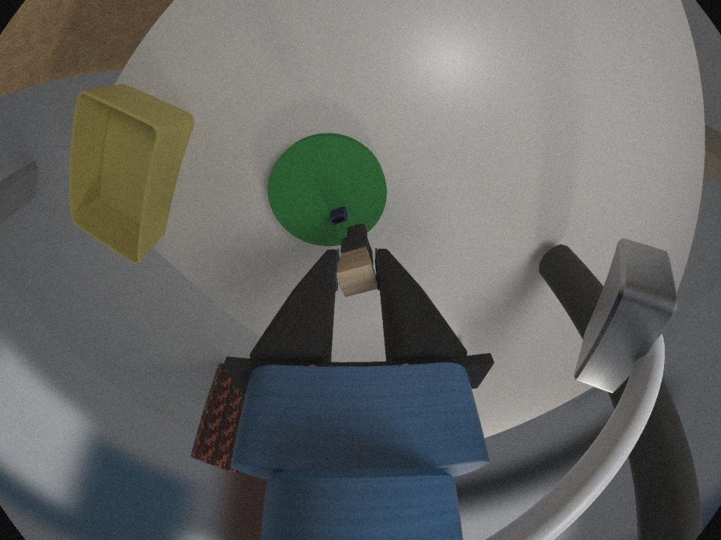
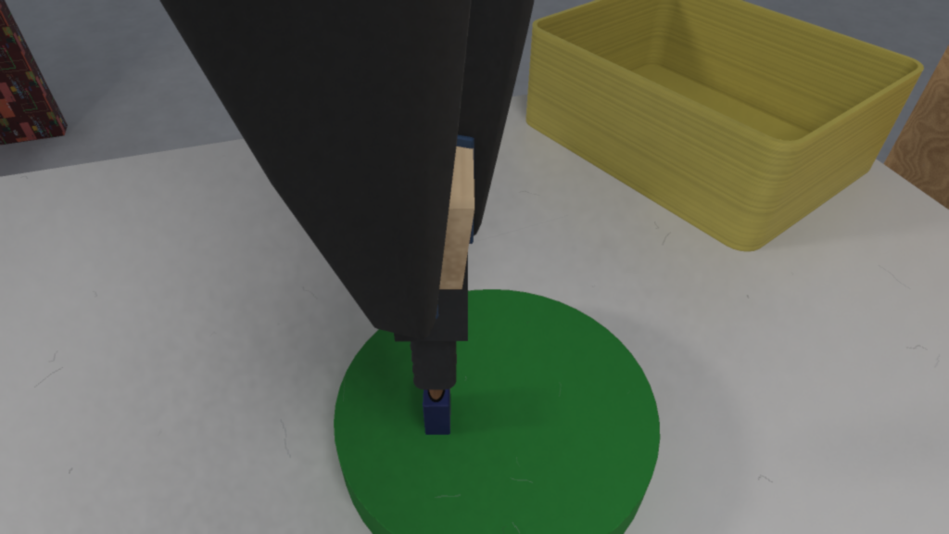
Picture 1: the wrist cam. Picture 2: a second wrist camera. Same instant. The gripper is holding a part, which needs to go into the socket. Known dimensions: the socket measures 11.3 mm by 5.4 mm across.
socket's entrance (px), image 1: (338, 219)
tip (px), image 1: (357, 226)
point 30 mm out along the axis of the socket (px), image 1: (335, 236)
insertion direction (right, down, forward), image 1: [-0.01, -0.61, 0.80]
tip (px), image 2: (436, 384)
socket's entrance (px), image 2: (436, 387)
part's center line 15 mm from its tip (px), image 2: (434, 348)
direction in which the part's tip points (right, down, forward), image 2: [-0.01, 0.73, 0.69]
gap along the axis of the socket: 26 mm
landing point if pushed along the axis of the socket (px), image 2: (439, 437)
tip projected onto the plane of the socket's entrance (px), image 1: (357, 212)

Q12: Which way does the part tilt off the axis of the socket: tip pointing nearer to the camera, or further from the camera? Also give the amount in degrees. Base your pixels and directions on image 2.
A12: 0.2 degrees nearer

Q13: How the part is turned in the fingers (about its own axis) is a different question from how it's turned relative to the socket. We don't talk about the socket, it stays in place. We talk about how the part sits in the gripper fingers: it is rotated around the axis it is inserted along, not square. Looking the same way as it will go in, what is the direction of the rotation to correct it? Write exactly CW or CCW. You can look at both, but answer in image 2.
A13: CW

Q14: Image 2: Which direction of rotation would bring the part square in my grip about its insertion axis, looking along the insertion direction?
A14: Clockwise

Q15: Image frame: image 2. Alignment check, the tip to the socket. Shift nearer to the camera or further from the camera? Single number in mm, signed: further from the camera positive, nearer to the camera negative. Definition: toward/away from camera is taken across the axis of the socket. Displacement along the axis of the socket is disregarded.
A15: 18

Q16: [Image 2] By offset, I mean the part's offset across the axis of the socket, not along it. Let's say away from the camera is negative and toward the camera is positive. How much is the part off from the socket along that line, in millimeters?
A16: +18 mm
